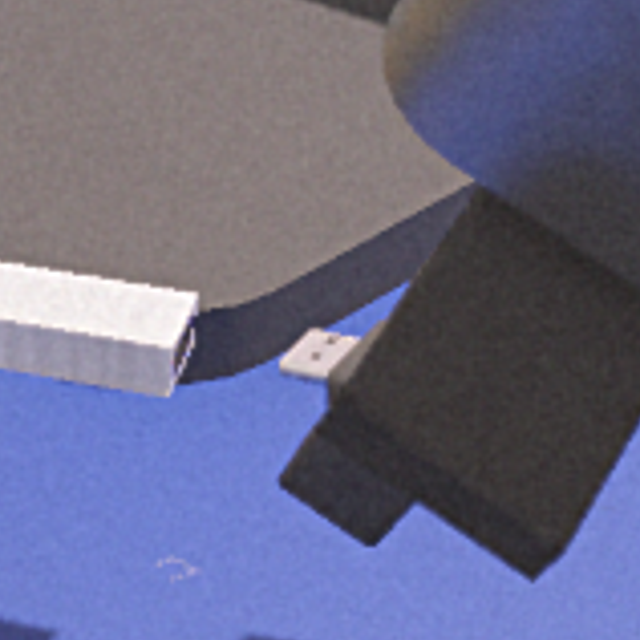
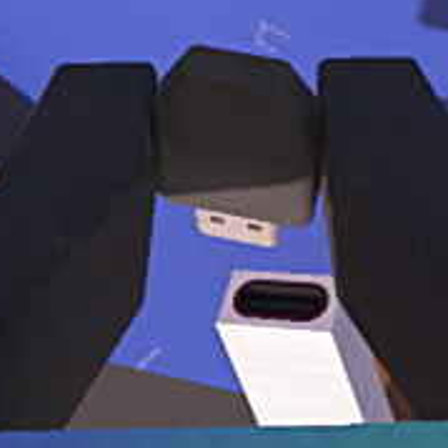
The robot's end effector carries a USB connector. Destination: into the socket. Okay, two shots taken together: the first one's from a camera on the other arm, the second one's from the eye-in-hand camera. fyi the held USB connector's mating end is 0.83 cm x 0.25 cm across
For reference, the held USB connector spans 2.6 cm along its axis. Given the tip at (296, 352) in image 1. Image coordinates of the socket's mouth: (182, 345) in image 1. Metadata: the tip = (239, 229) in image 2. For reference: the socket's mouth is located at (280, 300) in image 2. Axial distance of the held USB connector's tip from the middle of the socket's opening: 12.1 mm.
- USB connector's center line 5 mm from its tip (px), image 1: (338, 362)
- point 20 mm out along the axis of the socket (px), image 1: (368, 377)
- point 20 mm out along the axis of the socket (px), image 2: (227, 165)
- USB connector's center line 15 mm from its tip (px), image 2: (238, 143)
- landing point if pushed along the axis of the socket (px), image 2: (270, 309)
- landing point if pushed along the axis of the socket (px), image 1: (185, 333)

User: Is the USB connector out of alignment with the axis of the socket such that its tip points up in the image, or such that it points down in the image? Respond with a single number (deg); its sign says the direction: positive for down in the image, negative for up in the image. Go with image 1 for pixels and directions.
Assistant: -3

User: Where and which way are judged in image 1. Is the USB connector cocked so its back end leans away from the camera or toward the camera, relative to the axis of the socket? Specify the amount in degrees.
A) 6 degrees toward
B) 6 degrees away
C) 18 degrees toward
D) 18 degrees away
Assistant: C

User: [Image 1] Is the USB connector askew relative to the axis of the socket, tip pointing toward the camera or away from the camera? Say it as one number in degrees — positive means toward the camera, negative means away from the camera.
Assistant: -18

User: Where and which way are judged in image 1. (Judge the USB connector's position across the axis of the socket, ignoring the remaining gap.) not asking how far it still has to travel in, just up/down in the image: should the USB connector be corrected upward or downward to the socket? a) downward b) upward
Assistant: a

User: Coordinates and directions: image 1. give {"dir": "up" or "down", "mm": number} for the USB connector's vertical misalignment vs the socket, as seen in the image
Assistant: {"dir": "up", "mm": 1.3}

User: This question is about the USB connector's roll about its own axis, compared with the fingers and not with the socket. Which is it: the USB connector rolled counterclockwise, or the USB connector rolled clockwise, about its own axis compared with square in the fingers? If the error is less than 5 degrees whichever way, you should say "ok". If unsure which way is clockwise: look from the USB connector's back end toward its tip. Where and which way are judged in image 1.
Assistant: clockwise

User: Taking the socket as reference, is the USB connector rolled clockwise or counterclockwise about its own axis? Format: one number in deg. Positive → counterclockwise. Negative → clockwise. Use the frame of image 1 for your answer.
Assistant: 2

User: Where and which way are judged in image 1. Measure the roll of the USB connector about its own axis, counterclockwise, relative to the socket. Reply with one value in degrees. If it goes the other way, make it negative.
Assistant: 2

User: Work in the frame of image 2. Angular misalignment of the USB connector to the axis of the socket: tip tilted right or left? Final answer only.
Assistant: left
